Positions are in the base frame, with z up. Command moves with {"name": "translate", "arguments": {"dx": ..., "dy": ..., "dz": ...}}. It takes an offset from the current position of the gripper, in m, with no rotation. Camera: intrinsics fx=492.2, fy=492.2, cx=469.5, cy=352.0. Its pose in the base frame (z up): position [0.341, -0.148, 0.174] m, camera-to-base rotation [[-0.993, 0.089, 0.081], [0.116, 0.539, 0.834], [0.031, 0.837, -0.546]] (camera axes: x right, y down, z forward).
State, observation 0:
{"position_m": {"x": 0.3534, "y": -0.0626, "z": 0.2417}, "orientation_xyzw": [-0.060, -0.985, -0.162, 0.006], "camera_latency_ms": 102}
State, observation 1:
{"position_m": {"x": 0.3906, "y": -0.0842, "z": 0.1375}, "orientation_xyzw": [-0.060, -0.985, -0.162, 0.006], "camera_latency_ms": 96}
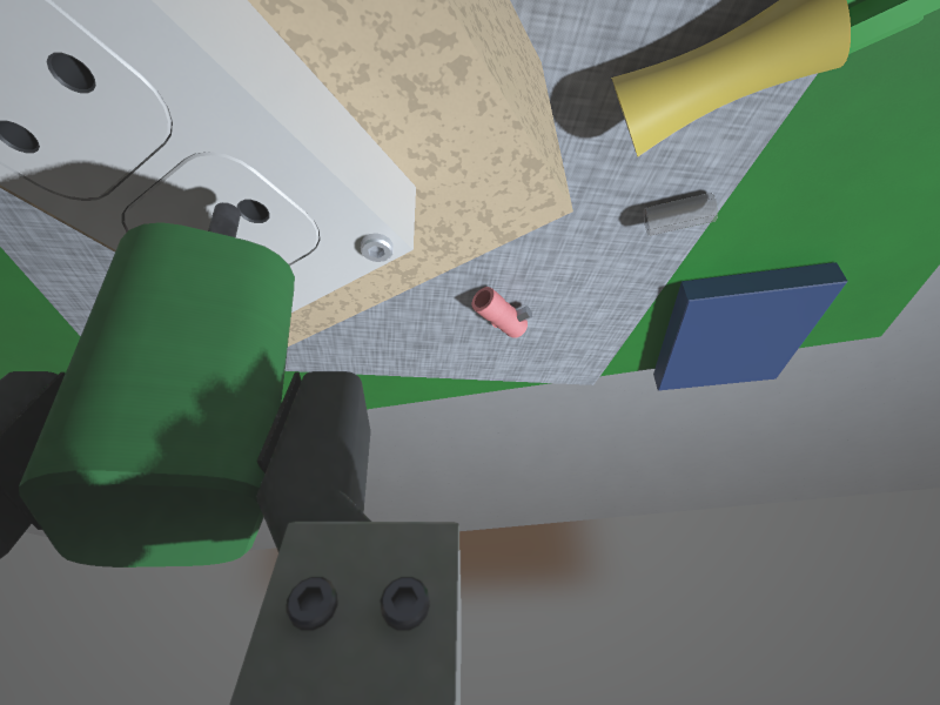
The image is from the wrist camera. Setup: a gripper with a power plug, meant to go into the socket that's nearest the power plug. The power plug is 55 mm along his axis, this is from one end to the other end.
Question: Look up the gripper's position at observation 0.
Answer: {"x": 0.3534, "y": -0.0626, "z": 0.2417}

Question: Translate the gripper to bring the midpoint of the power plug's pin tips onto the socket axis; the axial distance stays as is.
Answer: {"name": "translate", "arguments": {"dx": 0.0029, "dy": 0.0019, "dz": 0.0000}}

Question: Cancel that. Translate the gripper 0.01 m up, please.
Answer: {"name": "translate", "arguments": {"dx": 0.0000, "dy": 0.0000, "dz": 0.0100}}
